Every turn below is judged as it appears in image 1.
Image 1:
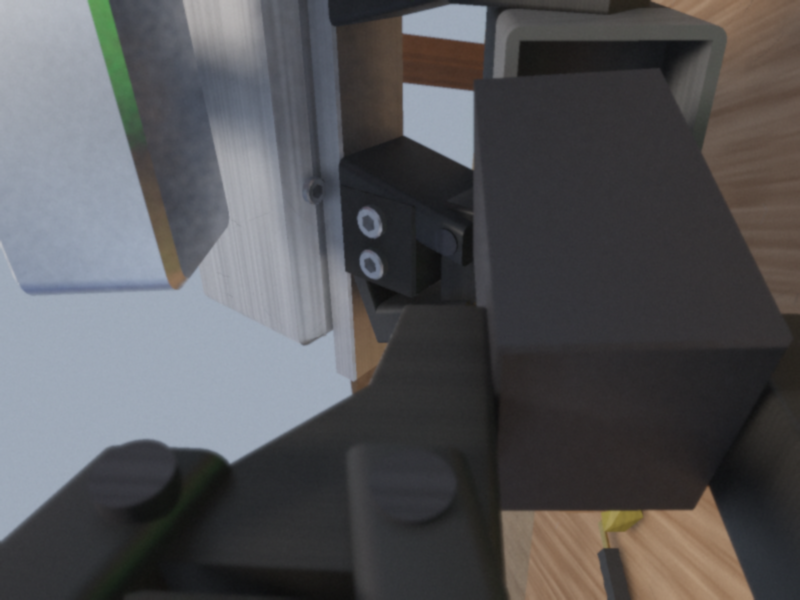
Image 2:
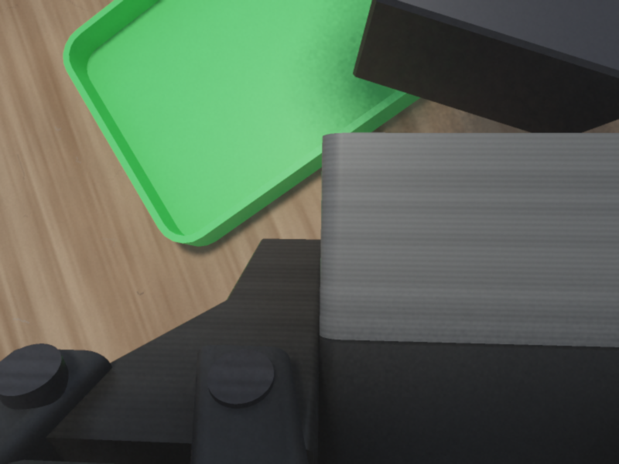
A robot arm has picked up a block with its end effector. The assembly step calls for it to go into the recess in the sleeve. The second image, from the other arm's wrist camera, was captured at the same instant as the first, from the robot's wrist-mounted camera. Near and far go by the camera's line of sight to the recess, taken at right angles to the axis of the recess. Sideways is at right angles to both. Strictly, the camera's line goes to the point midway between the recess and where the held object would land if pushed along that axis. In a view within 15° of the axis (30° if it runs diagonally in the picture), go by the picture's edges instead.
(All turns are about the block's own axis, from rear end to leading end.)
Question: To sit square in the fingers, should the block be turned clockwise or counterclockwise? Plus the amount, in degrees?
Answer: 3° clockwise

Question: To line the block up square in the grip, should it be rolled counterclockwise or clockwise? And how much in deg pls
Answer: 3° clockwise

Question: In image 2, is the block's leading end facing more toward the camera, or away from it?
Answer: toward
